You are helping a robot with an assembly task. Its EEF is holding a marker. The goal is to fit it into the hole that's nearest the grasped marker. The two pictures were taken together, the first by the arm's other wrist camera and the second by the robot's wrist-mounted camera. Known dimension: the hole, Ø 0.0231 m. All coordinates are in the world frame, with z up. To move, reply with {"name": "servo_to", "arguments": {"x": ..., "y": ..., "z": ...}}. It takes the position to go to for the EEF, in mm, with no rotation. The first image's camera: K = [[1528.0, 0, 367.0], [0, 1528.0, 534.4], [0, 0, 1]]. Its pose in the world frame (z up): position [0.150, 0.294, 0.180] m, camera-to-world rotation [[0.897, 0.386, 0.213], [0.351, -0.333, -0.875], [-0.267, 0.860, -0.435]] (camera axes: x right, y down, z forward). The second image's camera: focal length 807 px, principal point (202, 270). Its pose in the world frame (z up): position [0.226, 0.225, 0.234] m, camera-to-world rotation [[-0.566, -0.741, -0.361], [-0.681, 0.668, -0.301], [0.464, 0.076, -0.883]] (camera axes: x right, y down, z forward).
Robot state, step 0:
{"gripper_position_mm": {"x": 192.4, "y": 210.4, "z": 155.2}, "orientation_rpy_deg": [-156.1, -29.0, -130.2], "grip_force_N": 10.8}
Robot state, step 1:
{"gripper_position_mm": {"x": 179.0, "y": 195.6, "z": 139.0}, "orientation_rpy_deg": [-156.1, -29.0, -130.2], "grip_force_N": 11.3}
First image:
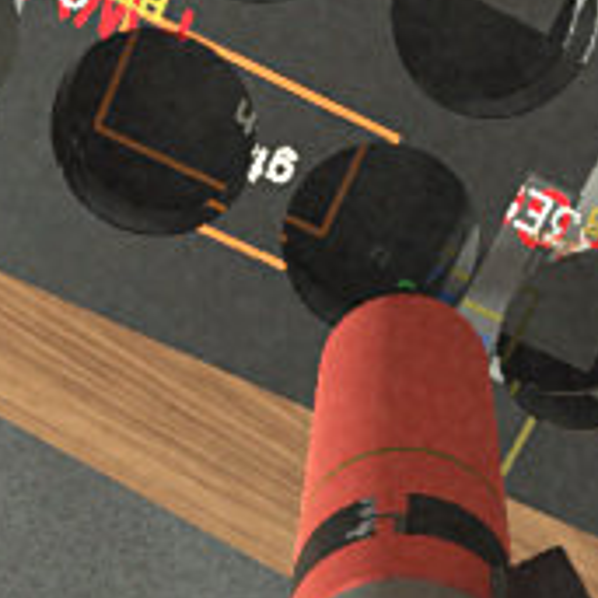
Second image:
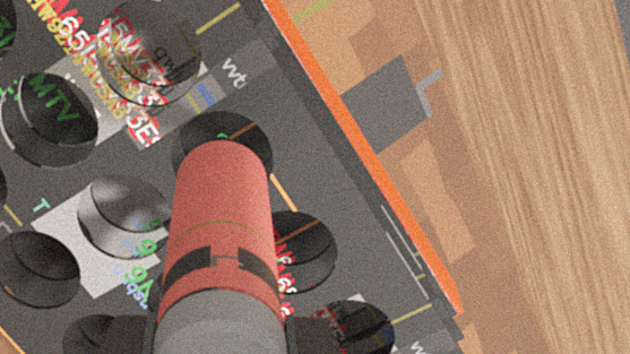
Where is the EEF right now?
{"x": 179.0, "y": 195.6, "z": 139.0}

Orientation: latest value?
[-156.1, -29.0, -130.2]

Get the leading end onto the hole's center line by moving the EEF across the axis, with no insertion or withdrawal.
{"name": "servo_to", "arguments": {"x": 174.2, "y": 198.0, "z": 136.8}}
